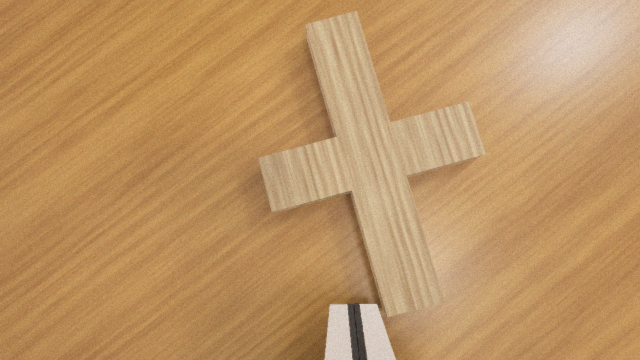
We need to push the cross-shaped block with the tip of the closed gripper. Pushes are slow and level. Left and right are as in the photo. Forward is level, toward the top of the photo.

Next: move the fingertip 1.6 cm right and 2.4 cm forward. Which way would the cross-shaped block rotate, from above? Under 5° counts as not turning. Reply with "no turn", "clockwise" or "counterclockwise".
counterclockwise
